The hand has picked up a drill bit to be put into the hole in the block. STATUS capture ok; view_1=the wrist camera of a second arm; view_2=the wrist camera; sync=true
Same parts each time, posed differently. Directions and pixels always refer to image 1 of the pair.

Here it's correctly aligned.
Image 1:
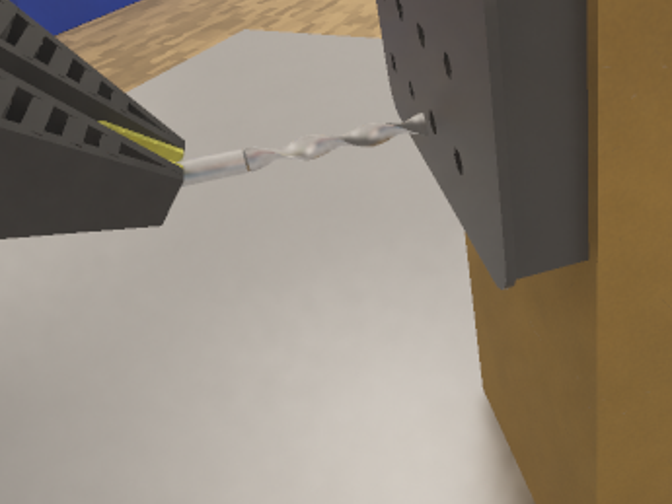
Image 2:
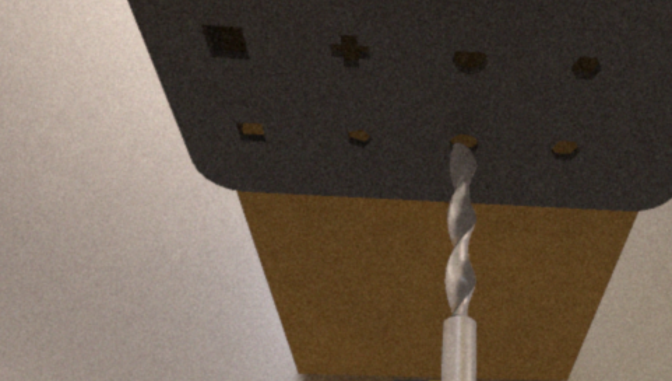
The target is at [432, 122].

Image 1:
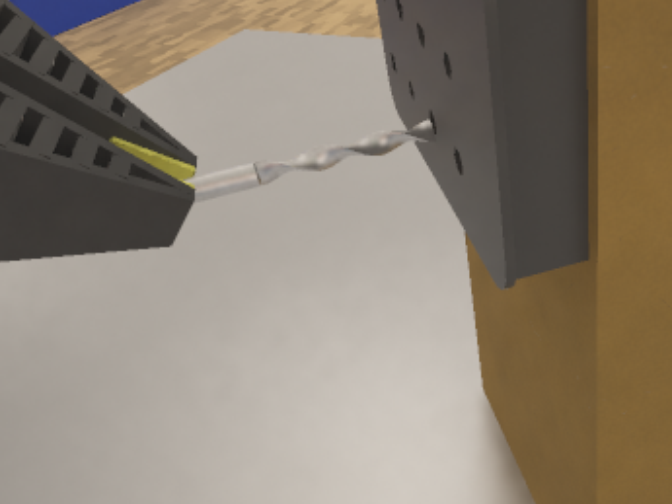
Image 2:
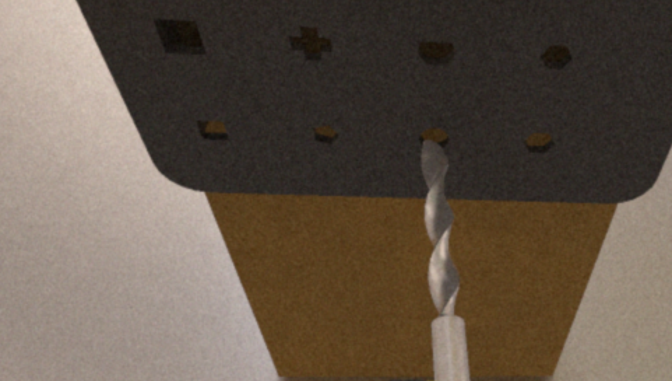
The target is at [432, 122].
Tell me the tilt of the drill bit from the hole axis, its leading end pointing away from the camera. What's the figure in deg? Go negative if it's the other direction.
3
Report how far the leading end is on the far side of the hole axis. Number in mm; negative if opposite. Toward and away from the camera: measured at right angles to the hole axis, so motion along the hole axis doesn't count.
0.8
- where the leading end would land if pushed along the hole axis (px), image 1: [433, 129]
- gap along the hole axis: 0.3 mm

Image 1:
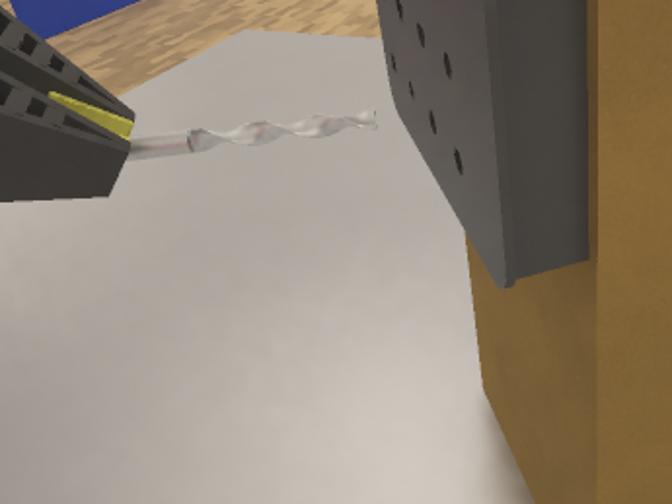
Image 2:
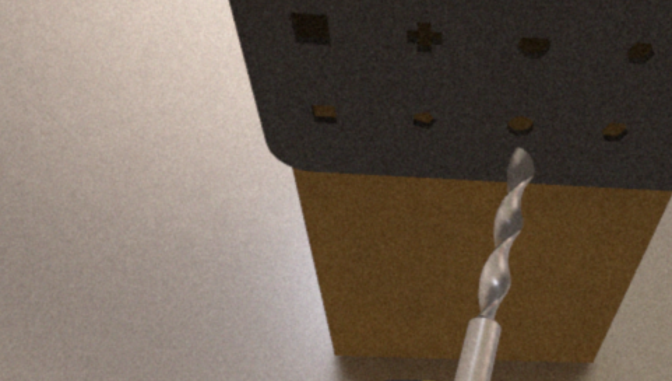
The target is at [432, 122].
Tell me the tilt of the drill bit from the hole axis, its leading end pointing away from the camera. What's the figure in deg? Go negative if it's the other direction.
-11
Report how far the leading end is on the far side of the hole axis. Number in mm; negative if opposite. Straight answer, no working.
-1.2
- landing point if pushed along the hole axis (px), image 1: [430, 107]
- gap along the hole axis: 10.7 mm

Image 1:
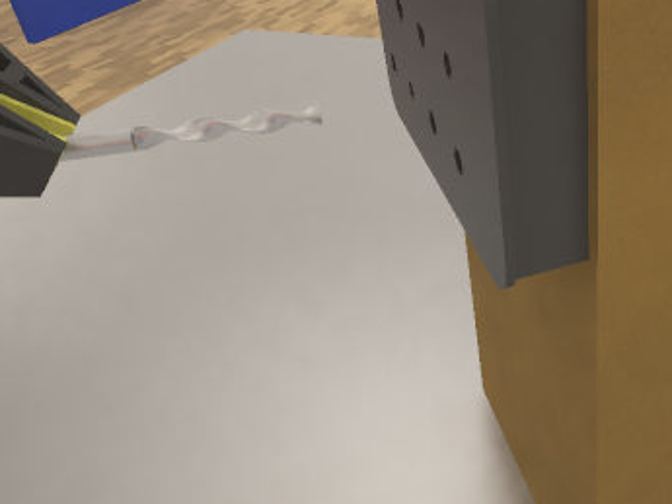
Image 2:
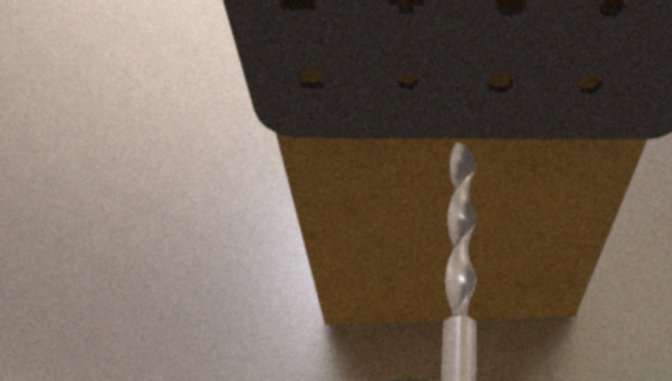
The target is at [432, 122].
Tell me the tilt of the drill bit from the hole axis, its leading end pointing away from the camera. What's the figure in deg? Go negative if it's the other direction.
-3
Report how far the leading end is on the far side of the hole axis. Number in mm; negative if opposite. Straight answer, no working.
6.7
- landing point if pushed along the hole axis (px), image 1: [420, 94]
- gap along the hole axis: 19.8 mm

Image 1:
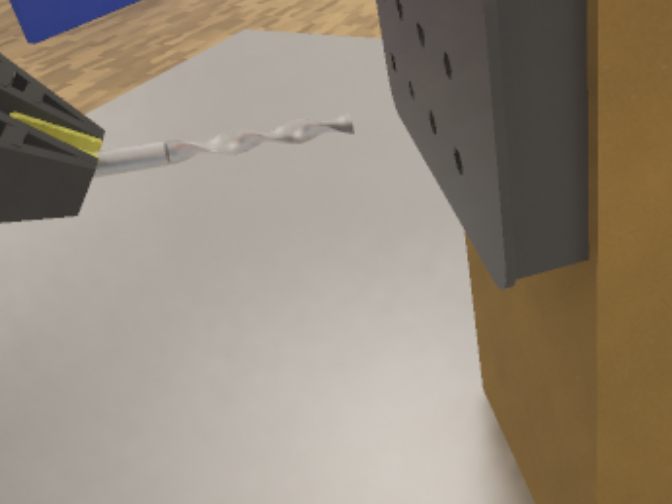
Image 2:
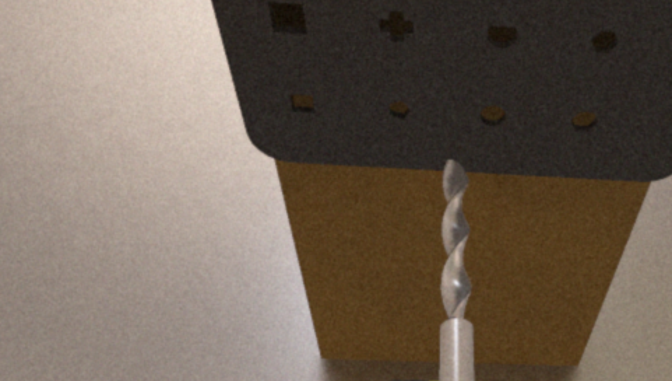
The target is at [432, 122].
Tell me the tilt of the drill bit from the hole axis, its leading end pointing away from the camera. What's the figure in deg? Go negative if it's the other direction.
2
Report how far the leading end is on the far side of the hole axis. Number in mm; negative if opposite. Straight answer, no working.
6.1
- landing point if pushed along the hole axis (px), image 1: [423, 108]
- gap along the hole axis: 14.5 mm
